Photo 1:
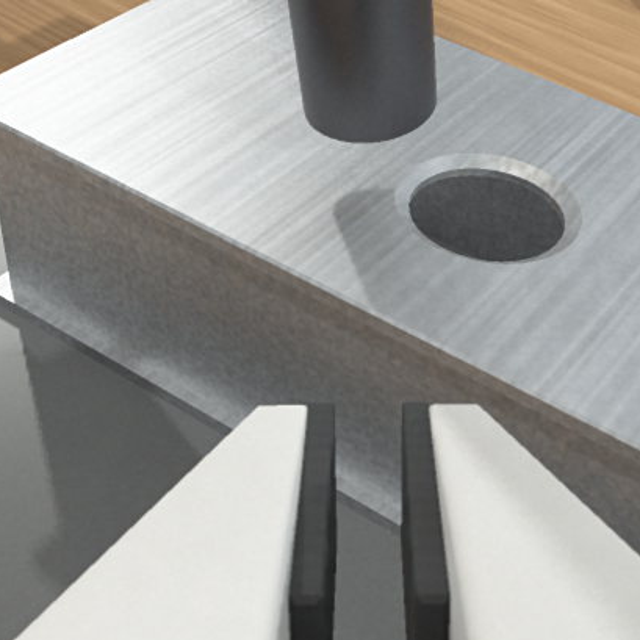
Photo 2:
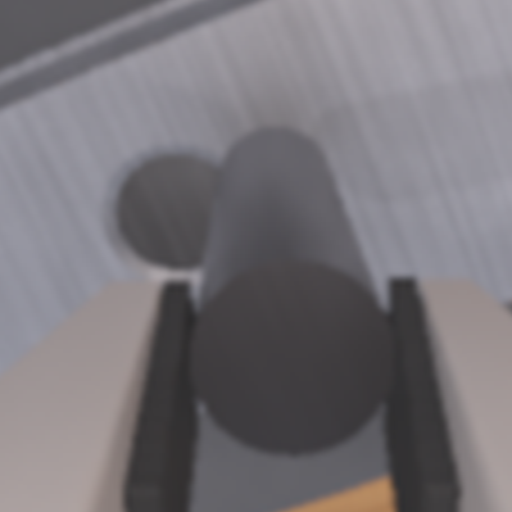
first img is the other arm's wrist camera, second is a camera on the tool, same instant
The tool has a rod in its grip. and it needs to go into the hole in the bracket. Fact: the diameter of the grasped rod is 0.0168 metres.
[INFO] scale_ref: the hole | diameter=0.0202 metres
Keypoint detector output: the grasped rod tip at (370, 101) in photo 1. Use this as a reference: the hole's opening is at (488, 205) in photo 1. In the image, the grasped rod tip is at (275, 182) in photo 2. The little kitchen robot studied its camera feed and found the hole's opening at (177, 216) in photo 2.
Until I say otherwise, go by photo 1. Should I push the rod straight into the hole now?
Not yet. Swing the rod's back end 9° right and 6° away from the camera, pivoting on its leading end. Shift the rod 17 mm right and 6 mm towards the camera. Then push it straight in.
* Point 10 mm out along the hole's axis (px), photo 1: (501, 136)
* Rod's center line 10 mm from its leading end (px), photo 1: (363, 30)
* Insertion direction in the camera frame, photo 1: [-0.09, 0.70, 0.71]
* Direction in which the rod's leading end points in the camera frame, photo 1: [0.08, 0.64, 0.77]
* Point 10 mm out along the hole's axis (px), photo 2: (172, 241)
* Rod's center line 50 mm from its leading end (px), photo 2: (282, 258)
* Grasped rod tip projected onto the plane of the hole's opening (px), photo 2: (275, 162)
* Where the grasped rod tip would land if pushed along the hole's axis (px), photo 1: (364, 161)
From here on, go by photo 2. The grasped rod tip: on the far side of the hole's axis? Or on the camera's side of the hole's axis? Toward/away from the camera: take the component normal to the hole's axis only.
Camera's side
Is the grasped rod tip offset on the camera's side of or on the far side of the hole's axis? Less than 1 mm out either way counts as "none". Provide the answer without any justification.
Camera's side
